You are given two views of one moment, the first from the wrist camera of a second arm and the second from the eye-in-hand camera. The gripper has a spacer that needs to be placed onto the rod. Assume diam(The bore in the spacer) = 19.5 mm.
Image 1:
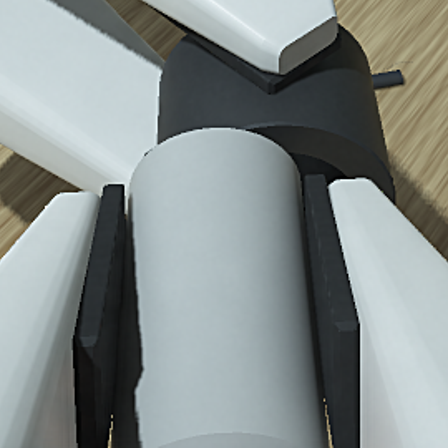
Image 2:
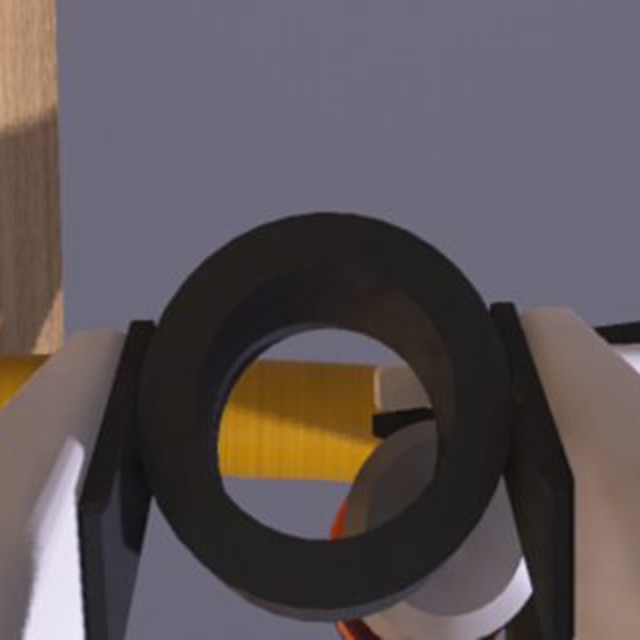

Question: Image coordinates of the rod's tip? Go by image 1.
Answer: [215, 176]
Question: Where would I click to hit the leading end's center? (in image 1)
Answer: [275, 213]
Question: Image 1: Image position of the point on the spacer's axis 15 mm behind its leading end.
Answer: [268, 119]
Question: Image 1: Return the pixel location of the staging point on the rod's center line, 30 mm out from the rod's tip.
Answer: [211, 2]
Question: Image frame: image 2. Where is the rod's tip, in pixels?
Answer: [446, 524]
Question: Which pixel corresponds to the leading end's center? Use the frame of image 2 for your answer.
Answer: [328, 441]
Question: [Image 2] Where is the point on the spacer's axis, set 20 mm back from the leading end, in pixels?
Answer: [326, 397]
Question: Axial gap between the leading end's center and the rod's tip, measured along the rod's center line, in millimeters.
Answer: 3.6 mm
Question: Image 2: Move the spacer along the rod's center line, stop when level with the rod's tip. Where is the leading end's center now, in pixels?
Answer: [328, 447]
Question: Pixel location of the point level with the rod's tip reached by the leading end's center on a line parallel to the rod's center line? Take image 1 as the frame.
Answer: [278, 238]
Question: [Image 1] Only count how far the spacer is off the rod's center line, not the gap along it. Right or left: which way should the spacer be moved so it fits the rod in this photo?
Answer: left
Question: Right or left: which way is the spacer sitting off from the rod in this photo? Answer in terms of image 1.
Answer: right
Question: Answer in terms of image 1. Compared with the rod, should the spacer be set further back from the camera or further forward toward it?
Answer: Further forward
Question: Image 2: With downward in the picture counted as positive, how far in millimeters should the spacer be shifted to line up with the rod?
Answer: +6.3 mm
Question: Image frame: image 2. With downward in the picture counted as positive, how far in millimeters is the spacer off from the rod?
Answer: -6.3 mm
